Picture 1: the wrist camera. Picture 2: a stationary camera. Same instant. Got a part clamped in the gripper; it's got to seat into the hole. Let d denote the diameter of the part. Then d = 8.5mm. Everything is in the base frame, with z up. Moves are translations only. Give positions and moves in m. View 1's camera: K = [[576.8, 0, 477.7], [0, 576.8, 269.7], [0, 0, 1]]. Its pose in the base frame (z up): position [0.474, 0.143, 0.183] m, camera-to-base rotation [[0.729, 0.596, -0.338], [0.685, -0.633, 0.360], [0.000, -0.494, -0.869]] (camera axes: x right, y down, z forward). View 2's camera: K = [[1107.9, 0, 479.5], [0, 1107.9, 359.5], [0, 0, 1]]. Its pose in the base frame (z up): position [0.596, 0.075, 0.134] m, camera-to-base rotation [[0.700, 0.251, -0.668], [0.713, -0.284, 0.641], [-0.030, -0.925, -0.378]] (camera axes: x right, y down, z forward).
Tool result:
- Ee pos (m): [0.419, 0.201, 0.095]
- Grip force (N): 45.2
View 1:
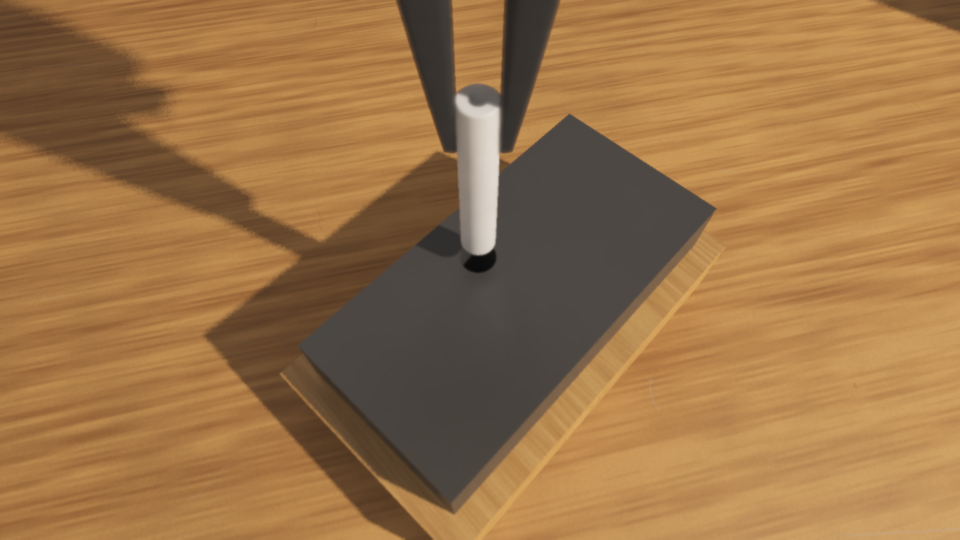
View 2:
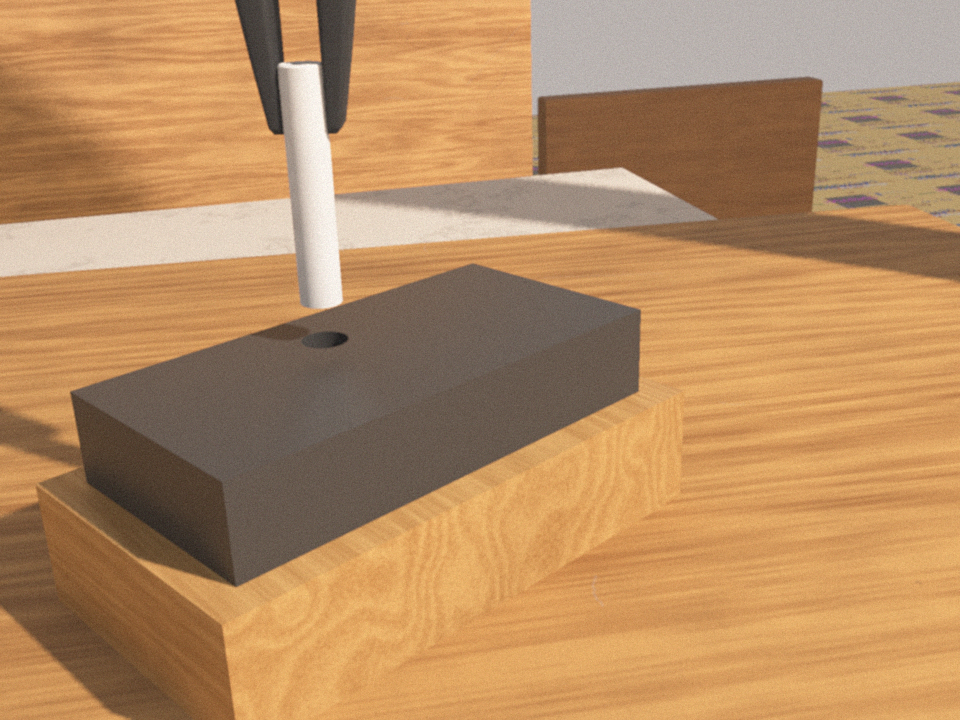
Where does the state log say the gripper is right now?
[0.419, 0.201, 0.095]
